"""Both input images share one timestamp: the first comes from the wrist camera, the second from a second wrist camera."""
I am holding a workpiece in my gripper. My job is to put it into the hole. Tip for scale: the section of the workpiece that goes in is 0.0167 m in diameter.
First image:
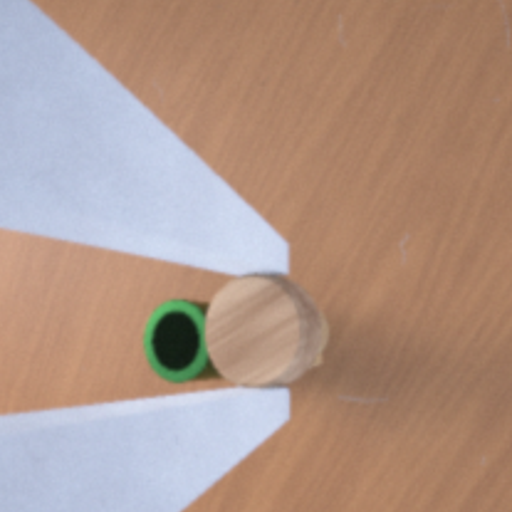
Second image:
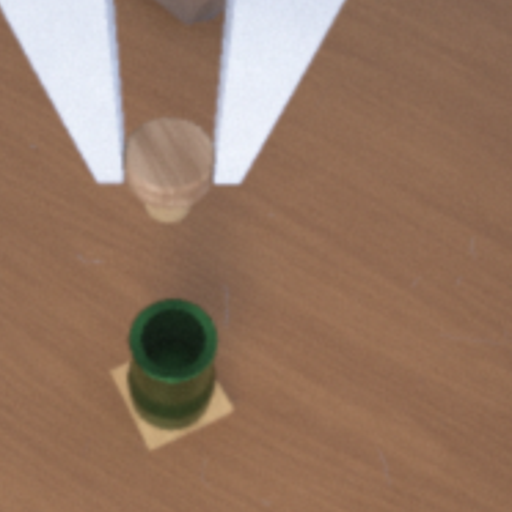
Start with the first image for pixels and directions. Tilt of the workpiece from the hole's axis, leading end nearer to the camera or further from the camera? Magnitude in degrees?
1° nearer

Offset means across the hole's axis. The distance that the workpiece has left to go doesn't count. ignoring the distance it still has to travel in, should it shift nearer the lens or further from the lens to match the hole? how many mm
further from the lens, 39.7 mm

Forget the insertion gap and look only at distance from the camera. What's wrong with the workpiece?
Too close to the camera.

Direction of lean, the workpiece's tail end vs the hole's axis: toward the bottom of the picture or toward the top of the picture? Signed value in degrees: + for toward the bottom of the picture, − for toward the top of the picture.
1

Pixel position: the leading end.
[303, 332]

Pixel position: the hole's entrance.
[175, 341]

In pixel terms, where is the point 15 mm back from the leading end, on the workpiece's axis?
[274, 331]

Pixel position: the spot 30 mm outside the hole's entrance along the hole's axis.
[100, 340]

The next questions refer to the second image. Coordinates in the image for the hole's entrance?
[173, 338]

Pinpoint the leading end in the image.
[167, 202]

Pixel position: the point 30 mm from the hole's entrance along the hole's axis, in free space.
[175, 293]

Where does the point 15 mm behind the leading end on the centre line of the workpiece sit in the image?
[168, 174]

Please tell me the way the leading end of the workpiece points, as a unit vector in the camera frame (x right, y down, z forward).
[-0.02, 0.54, 0.84]

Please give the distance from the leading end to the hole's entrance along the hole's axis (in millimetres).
2.9

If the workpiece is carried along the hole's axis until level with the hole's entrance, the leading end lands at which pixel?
[167, 207]

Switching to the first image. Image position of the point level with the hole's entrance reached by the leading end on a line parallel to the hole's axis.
[308, 332]
